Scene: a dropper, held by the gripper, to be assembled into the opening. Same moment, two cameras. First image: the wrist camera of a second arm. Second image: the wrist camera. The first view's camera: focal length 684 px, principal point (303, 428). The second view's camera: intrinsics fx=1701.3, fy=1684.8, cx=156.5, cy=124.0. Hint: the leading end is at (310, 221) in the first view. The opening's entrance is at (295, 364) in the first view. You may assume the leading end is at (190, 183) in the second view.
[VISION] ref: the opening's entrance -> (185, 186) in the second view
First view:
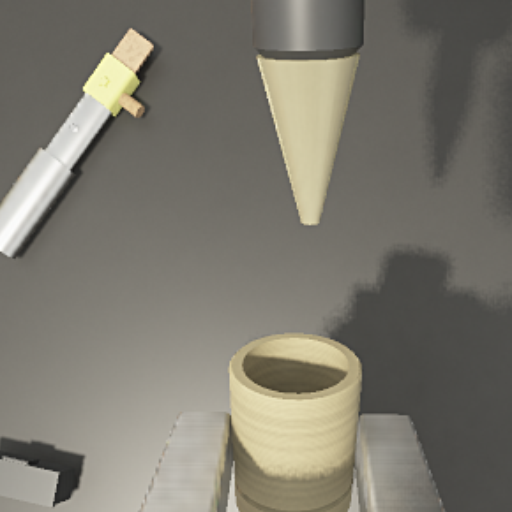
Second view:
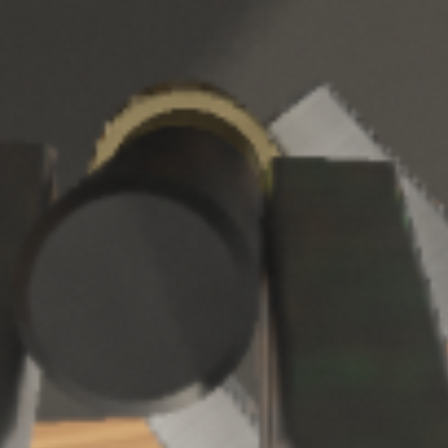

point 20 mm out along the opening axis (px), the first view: (298, 232)
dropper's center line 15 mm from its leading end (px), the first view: (308, 96)
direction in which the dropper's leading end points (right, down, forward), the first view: [0.02, 0.83, 0.56]
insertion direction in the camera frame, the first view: [-0.02, 0.80, 0.59]
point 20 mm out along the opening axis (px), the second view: (188, 208)
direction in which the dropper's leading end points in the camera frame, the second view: [0.06, -0.06, 1.00]
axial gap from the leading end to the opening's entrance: 20.8 mm
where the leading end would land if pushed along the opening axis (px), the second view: (188, 163)
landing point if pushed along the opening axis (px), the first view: (306, 358)

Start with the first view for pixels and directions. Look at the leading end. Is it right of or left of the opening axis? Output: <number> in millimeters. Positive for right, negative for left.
1.6

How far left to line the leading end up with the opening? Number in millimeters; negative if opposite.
1.6

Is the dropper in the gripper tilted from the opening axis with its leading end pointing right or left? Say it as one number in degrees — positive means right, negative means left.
2

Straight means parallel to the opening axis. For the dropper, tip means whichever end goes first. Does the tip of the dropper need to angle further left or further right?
Further left

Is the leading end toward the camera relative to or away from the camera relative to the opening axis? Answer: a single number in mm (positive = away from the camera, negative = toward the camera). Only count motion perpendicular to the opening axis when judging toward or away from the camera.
1.7

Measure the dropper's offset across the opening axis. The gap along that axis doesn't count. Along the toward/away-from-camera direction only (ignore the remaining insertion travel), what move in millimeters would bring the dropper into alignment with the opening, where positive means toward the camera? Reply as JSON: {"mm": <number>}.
{"mm": 1.7}

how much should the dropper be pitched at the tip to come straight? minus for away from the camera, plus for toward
-2°

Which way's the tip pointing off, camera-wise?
Toward the camera.
